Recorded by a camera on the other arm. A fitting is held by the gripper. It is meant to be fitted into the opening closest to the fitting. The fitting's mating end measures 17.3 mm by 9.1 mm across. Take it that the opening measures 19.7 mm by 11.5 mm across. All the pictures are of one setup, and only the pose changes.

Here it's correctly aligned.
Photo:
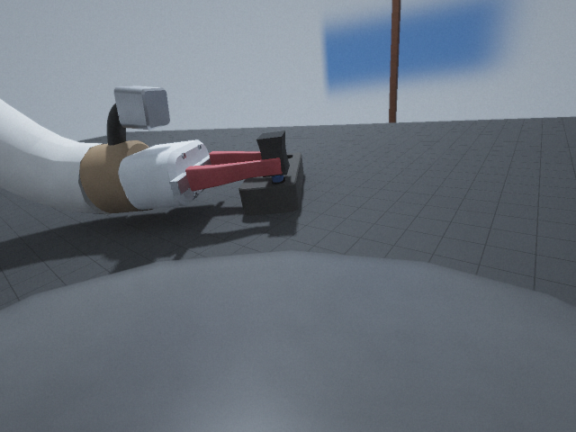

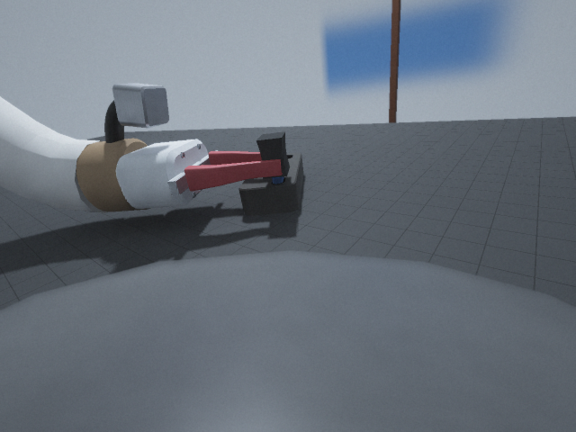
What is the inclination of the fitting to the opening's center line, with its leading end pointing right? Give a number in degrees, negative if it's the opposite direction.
0
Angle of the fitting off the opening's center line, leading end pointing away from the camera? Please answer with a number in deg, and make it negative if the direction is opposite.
0
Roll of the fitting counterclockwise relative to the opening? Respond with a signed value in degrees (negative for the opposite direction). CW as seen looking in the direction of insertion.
0
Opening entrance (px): x=278, y=180
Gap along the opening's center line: 0.5 mm

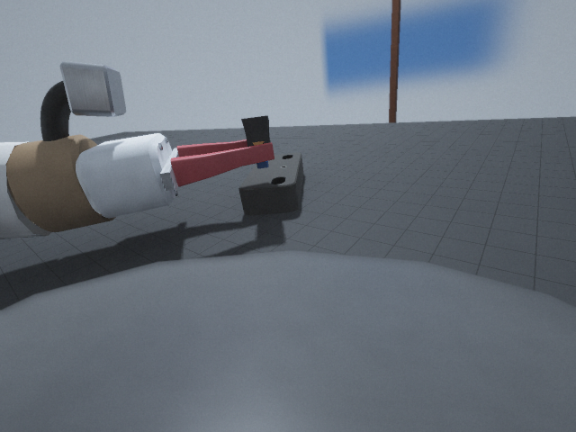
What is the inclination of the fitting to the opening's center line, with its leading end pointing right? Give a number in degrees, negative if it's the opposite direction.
-1
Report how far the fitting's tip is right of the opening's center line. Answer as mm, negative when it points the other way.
-10.9
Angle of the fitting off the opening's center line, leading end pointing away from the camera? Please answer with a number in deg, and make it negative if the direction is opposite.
-12
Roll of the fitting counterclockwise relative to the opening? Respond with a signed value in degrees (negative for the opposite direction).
9
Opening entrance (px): x=278, y=180
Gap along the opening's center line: 14.8 mm

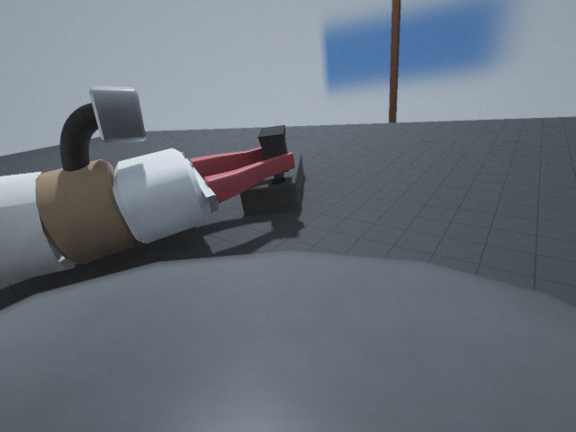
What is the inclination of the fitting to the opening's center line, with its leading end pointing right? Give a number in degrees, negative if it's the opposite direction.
1
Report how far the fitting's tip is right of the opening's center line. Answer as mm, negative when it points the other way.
1.5
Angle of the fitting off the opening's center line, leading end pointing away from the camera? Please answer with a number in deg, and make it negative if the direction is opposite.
5
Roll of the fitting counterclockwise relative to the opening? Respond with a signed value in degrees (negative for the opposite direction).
3
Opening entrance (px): x=278, y=180
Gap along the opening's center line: 4.5 mm

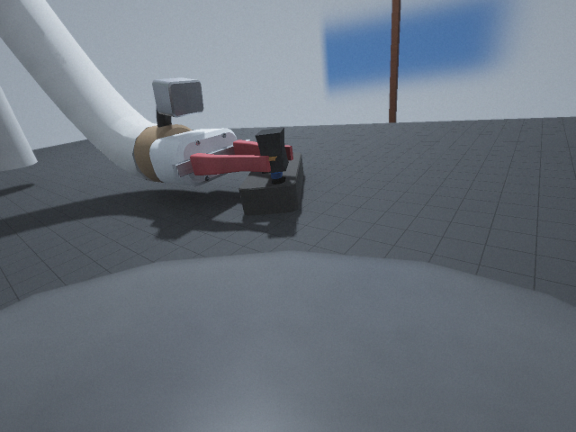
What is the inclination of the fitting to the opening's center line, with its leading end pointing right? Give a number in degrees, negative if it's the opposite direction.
0
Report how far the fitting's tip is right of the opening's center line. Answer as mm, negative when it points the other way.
-0.5
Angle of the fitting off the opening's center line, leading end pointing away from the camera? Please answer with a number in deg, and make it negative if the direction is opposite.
0
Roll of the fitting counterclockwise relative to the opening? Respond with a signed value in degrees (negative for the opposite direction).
0
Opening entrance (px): x=278, y=180
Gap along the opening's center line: 3.8 mm

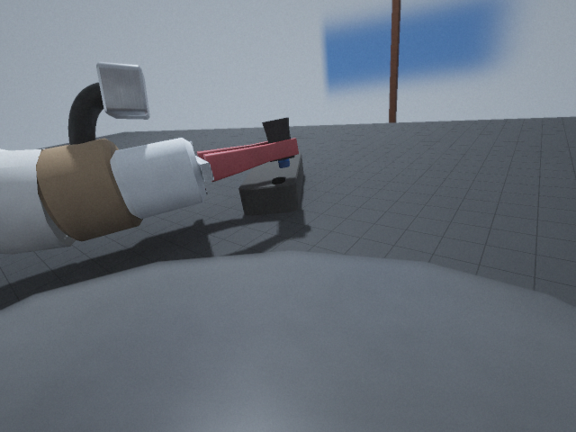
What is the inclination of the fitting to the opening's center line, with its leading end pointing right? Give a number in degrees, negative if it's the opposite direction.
3
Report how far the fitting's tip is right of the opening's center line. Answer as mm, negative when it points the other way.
7.2
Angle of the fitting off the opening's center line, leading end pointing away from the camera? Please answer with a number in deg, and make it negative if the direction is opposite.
-6
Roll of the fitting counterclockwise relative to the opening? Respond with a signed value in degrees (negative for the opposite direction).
4
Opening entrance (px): x=278, y=180
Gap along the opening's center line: 11.8 mm
